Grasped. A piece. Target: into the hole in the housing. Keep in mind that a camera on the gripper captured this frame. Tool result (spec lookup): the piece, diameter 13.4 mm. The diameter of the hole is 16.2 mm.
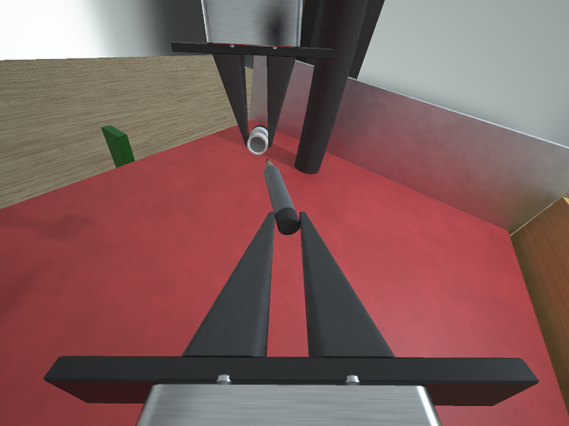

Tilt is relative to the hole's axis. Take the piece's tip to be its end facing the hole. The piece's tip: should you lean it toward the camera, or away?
toward
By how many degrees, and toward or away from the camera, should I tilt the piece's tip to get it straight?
5 degrees, toward the camera.
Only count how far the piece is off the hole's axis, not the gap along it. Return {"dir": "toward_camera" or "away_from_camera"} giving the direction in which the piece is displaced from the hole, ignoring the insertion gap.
{"dir": "away_from_camera"}
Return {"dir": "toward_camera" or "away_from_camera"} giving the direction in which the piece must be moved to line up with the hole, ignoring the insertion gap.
{"dir": "toward_camera"}
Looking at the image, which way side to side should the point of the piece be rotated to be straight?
Right
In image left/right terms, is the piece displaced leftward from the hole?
No
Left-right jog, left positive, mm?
12 mm
